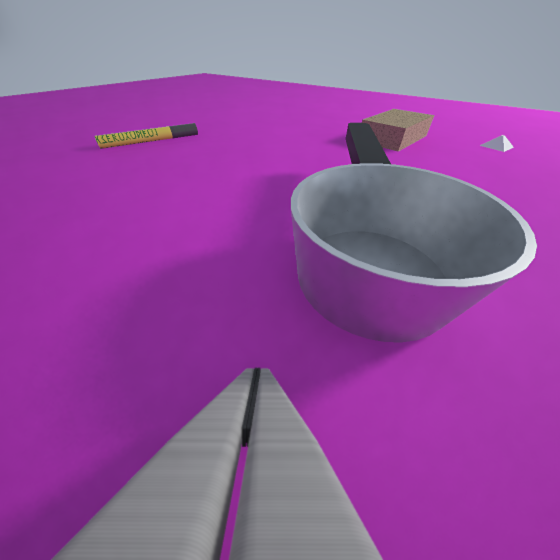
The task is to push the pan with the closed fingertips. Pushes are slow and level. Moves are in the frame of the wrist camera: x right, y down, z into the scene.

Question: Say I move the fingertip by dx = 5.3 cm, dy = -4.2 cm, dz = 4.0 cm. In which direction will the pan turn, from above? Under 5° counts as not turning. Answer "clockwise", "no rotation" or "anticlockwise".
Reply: no rotation

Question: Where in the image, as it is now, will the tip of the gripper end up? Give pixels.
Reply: (349, 278)

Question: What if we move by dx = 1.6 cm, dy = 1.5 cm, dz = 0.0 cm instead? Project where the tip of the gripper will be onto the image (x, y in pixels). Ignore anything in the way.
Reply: (293, 408)

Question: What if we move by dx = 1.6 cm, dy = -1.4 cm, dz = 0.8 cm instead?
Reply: (292, 337)
